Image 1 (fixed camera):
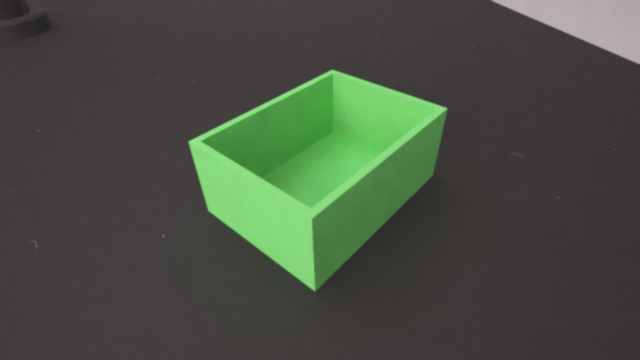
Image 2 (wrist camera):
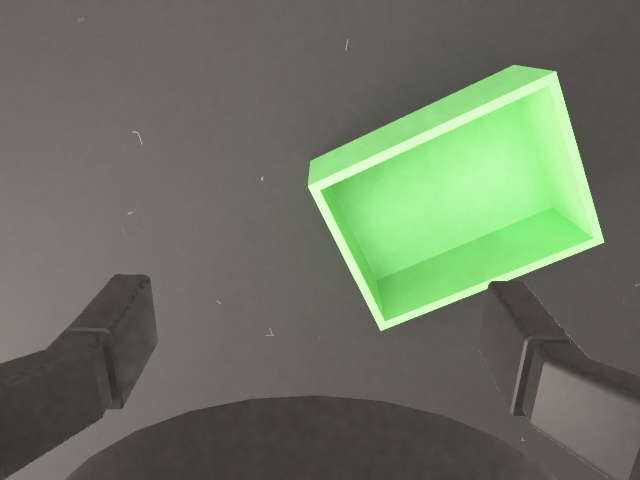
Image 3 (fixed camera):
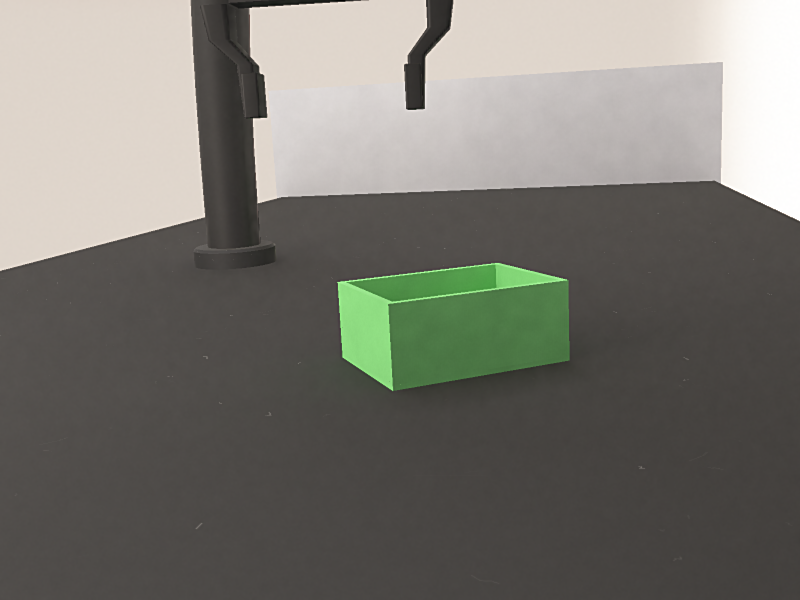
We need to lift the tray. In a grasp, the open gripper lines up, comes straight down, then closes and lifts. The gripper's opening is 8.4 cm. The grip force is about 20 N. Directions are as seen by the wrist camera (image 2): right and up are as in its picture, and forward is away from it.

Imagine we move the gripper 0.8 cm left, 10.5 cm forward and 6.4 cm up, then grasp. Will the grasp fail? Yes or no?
Yes

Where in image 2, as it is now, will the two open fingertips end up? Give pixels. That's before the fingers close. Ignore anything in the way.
(212, 143) and (391, 146)

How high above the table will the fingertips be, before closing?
2.6 cm

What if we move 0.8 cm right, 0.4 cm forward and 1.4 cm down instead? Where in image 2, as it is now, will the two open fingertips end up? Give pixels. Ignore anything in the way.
(188, 361) and (505, 367)

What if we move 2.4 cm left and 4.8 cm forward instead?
(133, 291) and (370, 295)
